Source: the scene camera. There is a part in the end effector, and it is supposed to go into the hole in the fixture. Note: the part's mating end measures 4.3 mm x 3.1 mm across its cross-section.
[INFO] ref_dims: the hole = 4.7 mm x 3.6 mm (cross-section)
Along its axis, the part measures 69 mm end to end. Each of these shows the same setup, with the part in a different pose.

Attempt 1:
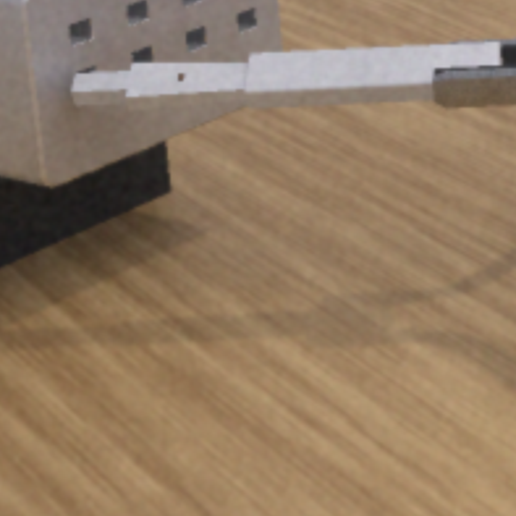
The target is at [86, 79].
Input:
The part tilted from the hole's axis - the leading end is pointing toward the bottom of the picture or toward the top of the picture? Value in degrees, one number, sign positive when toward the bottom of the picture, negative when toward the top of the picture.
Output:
13
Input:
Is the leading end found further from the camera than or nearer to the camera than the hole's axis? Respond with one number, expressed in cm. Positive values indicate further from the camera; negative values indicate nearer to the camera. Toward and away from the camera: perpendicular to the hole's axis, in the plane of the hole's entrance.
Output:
-0.36
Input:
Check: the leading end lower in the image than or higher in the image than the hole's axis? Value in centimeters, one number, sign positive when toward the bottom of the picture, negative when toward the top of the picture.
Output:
0.19
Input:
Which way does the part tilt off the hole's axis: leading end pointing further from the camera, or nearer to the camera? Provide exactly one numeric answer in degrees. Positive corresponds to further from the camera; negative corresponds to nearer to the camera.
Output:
-32
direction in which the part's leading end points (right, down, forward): [-1.00, 0.05, -0.04]

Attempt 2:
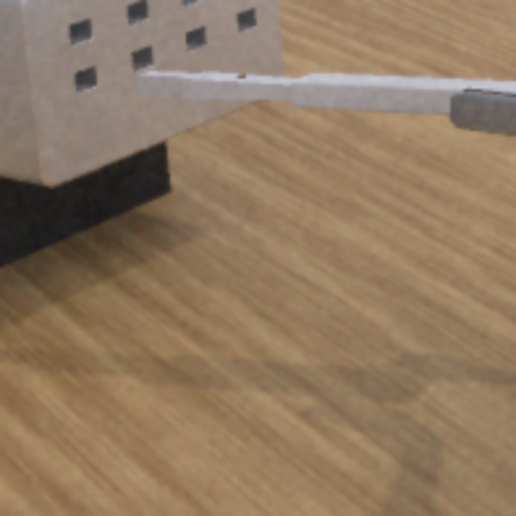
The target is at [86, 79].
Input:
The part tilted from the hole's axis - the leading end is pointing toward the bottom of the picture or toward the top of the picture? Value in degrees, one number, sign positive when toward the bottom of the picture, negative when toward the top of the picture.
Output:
6
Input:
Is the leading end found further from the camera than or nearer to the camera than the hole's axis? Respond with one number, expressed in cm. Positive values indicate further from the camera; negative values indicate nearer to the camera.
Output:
-0.18
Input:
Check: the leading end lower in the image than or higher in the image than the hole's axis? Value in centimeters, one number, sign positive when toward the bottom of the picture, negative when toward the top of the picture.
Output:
-0.11
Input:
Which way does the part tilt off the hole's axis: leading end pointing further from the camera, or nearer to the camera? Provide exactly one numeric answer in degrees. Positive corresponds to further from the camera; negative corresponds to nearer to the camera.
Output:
-15
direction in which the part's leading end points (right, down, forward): [-0.97, -0.02, 0.26]

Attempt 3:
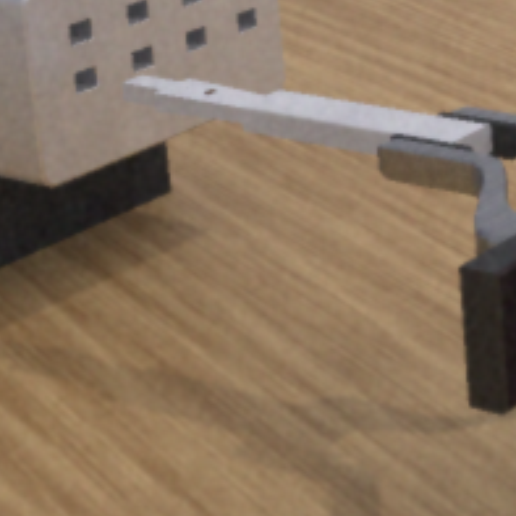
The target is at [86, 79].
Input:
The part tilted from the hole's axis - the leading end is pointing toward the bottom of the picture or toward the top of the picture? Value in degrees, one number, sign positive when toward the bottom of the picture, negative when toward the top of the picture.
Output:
0
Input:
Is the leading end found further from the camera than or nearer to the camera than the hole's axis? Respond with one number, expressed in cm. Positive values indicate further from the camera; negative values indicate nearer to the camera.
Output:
0.00
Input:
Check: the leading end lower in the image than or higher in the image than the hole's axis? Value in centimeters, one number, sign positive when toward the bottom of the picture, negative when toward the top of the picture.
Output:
0.00
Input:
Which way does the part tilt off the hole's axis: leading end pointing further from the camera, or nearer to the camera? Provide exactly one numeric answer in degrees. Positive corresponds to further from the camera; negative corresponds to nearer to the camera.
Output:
0
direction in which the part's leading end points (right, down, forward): [-0.85, -0.09, 0.51]

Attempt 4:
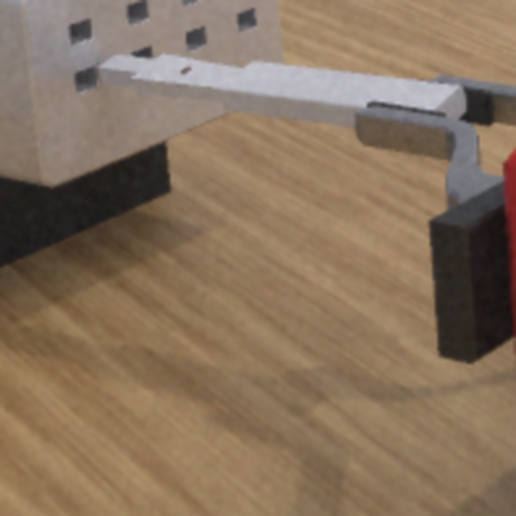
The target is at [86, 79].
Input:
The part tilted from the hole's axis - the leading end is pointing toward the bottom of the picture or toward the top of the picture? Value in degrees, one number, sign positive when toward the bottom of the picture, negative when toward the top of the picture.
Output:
2
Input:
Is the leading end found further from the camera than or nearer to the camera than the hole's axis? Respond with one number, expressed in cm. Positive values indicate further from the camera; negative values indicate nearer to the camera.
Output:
0.34
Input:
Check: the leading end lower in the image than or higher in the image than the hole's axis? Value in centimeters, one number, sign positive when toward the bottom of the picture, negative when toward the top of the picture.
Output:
-0.24
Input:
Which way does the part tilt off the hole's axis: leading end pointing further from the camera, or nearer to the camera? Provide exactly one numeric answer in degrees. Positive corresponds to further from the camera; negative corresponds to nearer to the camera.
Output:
-2
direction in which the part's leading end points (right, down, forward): [-0.87, -0.07, 0.49]

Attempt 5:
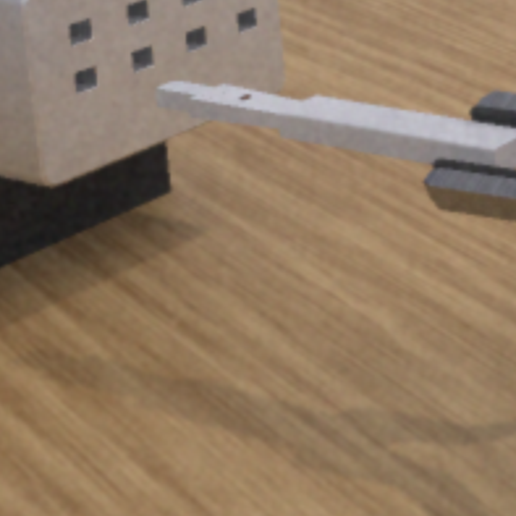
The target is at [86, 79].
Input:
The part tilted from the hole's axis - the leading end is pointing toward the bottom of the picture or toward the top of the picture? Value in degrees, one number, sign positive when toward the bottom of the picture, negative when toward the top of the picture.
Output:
0
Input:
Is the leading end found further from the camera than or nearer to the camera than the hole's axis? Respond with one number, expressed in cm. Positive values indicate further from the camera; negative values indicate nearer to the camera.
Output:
-0.01
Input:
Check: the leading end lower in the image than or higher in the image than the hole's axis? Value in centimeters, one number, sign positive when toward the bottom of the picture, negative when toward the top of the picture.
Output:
0.00
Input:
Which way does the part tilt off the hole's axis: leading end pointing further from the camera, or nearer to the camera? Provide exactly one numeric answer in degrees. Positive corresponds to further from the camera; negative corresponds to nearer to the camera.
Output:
0
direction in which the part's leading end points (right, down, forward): [-0.85, -0.09, 0.51]

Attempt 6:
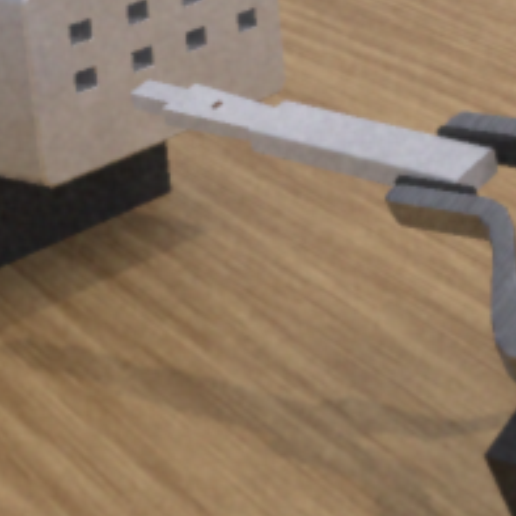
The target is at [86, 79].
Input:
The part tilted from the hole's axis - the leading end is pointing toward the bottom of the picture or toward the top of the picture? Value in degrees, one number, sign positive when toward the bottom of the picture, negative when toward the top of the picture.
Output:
-3
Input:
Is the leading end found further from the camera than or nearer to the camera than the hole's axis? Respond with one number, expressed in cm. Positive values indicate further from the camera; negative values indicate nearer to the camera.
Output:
0.13
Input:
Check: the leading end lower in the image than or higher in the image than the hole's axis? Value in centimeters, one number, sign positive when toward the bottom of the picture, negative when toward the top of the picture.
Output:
0.08
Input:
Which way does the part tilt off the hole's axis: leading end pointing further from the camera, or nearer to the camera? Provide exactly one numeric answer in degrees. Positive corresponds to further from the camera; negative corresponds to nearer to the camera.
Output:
0
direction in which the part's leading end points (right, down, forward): [-0.84, -0.14, 0.52]

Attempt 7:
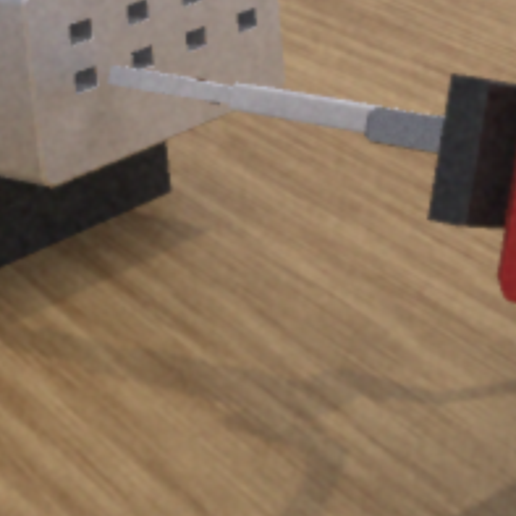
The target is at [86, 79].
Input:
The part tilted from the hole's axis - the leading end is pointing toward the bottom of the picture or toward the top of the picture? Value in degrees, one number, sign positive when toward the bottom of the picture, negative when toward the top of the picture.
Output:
0
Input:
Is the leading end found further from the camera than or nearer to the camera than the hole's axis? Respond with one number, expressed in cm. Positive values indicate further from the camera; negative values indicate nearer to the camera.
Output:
0.36
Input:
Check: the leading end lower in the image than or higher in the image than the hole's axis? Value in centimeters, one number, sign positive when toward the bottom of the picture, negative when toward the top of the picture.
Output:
-0.16
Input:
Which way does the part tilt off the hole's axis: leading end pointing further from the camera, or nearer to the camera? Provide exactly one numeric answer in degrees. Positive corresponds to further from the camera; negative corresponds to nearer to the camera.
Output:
-2
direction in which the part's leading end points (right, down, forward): [-0.87, -0.10, 0.48]

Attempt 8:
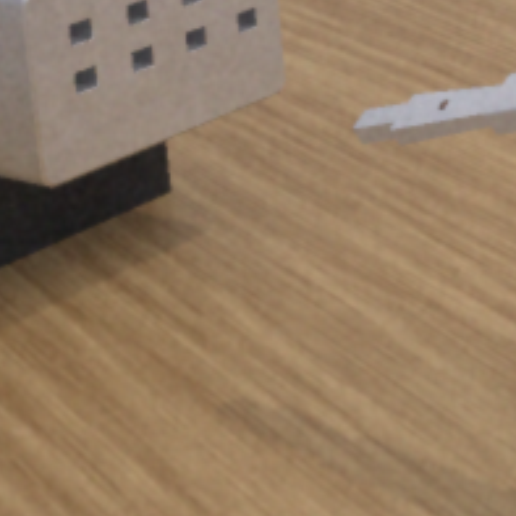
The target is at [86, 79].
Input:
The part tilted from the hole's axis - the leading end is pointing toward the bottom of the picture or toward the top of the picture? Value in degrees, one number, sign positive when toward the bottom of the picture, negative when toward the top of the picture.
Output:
14
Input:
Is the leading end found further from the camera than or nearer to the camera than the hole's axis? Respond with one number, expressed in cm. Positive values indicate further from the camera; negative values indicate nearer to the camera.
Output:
0.11
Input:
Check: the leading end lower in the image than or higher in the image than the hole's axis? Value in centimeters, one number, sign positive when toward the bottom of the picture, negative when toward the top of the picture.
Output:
-0.02
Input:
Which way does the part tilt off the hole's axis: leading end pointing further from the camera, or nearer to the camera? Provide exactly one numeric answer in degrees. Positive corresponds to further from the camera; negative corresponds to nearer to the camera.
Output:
7
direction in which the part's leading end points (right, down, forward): [-0.81, 0.17, 0.57]
